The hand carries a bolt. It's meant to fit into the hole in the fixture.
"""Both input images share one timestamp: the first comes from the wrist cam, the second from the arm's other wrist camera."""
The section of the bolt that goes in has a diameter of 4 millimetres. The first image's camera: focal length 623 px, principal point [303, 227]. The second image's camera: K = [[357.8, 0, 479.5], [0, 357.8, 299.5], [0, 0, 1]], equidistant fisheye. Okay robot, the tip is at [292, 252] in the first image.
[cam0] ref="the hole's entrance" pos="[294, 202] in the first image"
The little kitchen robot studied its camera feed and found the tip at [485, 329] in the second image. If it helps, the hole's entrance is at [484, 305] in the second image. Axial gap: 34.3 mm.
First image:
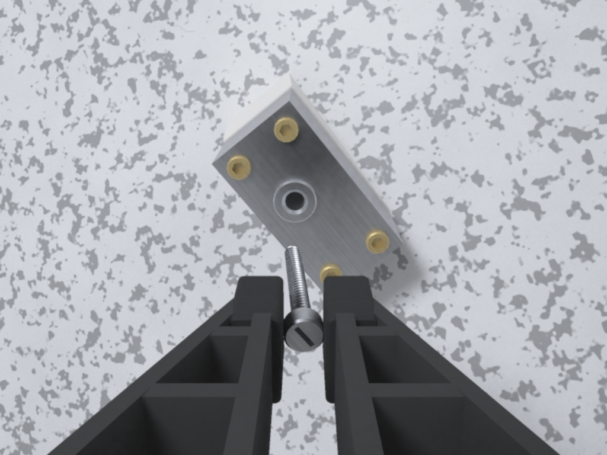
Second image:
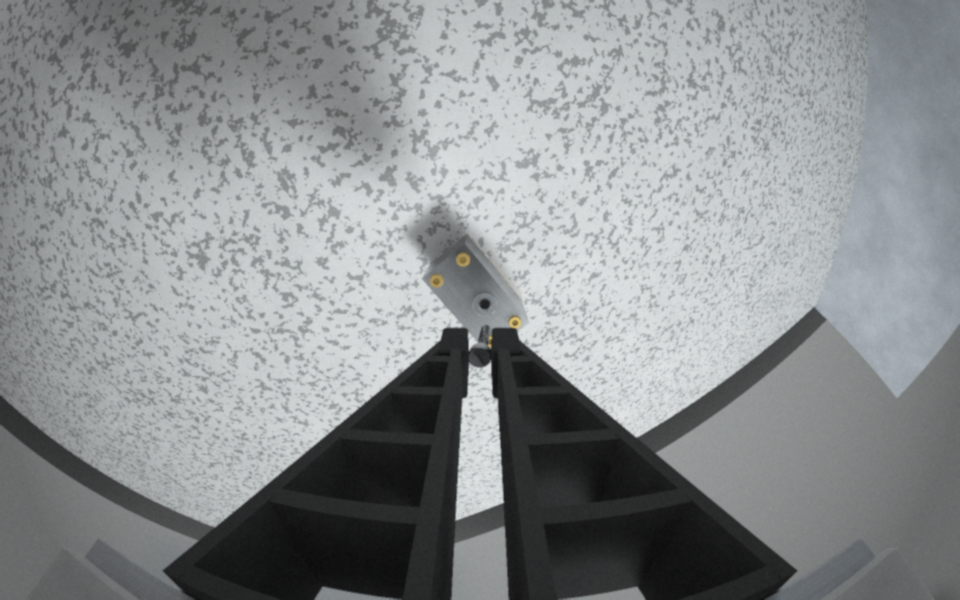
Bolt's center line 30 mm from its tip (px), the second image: [480, 354]
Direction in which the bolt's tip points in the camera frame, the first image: [-0.08, -0.44, 0.90]

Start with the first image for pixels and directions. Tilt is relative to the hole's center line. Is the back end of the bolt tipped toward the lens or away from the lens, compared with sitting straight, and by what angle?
Away from the lens, 7°

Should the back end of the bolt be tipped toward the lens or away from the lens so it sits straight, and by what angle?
Toward the lens, 7°
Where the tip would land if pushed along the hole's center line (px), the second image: [484, 301]
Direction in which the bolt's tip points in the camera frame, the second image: [0.08, -0.20, 0.98]

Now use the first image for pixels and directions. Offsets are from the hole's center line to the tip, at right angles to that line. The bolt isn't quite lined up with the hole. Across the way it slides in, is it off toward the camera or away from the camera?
away

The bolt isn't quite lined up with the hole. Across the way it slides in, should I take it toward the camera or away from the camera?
toward
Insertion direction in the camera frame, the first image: [0.00, -0.32, 0.95]
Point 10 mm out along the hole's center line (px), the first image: [294, 212]
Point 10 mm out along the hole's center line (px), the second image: [485, 312]
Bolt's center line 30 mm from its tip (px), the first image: [303, 328]
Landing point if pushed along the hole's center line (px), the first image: [294, 208]

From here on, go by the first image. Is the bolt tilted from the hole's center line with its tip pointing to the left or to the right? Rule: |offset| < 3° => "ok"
Left

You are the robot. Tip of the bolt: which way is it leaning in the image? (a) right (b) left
b
